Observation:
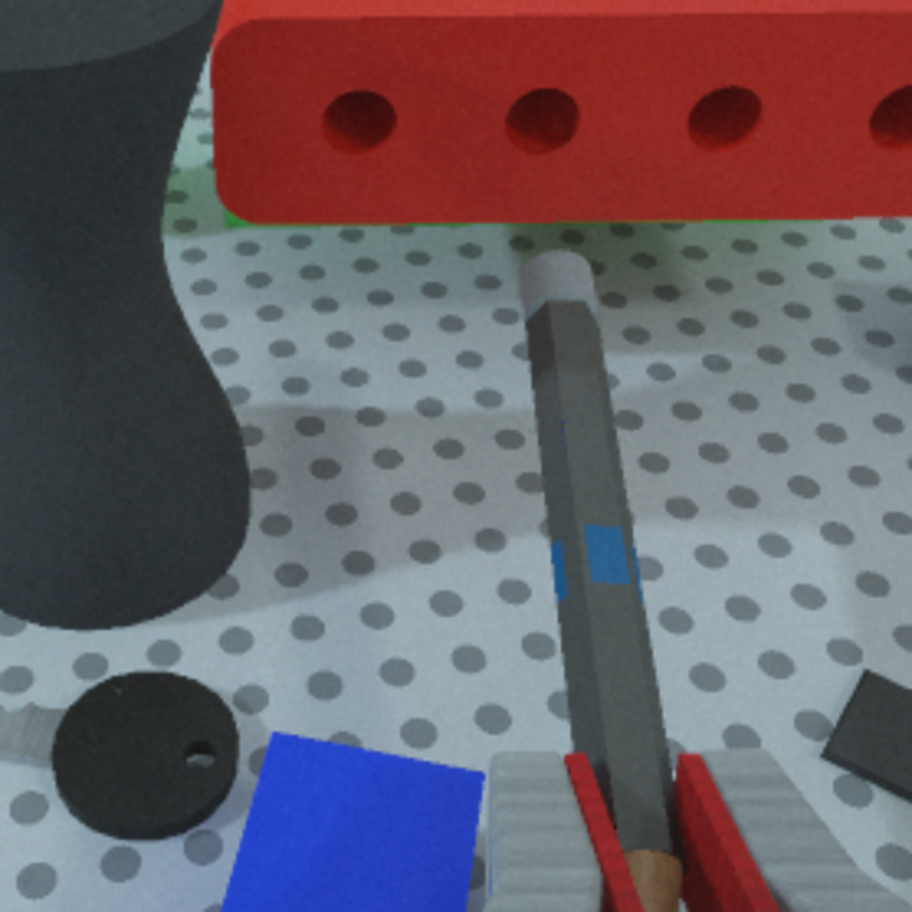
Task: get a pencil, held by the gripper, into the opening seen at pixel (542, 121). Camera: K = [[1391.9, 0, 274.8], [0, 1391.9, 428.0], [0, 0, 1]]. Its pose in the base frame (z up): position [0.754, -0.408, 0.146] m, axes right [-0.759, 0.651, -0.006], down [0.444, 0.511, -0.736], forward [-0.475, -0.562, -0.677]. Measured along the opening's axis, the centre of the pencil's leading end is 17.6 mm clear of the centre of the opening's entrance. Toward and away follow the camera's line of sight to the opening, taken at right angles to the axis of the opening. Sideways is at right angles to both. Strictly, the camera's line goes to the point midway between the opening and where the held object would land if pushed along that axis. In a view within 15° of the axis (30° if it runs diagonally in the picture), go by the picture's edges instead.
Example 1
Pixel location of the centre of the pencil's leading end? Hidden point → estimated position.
[554, 272]
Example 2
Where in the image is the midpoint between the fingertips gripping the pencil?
[625, 806]
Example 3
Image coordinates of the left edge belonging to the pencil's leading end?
[527, 279]
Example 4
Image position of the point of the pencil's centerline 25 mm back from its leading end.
[573, 408]
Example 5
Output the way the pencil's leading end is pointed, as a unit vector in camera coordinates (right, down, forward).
[0.05, -0.73, 0.68]
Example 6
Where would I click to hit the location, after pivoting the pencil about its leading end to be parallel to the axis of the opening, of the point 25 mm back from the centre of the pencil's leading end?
[587, 396]
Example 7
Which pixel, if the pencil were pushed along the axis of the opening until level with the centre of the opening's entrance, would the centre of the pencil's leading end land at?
[535, 199]
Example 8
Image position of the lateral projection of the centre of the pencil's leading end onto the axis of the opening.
[563, 193]
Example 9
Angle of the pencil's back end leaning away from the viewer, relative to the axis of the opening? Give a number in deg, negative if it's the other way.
3
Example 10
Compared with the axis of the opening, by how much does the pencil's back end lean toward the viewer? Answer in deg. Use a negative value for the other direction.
-3
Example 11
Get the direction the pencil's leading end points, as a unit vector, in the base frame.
[-0.68, -0.73, 0.08]
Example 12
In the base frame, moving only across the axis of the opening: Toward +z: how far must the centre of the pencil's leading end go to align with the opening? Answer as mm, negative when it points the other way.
12.4
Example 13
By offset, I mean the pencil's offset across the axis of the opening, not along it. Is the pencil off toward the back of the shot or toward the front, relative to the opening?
Toward the back
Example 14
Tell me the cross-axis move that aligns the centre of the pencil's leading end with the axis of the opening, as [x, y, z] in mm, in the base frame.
[0.4, -0.3, 12.4]
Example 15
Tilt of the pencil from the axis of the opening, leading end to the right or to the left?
right
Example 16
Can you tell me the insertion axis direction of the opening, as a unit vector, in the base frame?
[-0.64, -0.77, 0.00]
